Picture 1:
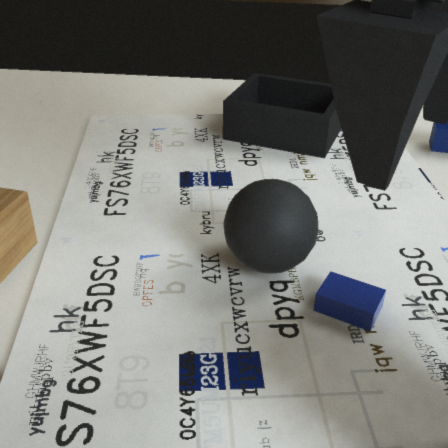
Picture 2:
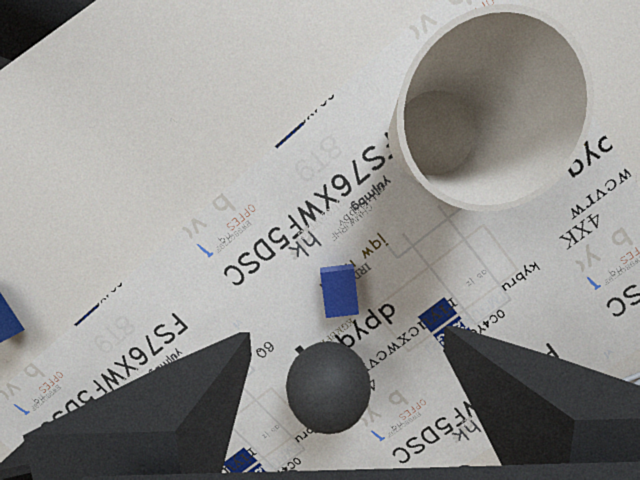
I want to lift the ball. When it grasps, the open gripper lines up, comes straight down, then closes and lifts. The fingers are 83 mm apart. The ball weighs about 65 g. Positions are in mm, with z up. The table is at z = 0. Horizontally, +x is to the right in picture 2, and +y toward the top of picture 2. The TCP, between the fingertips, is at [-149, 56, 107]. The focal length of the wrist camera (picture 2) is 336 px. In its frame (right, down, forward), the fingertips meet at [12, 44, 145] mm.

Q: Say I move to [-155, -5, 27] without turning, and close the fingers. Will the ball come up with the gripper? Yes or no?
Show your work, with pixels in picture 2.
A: Open fingertips: [268, 367] and [387, 364]
Their height above the table: 27 mm
Way in: clear.
The fingers overlap it by 31 mm from their tips.
Width at the pads: 57 mm
Once gripped, the pads press on it about 10° from head-on.
Weight: about 65 g
Center of mass: [328, 385], 14 mm horizontally from the middle of where it's gripped
The pads can hold that.
Answer: Yes

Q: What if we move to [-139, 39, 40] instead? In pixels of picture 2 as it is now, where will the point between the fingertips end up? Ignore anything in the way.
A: [352, 315]

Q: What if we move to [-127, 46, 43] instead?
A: [372, 305]
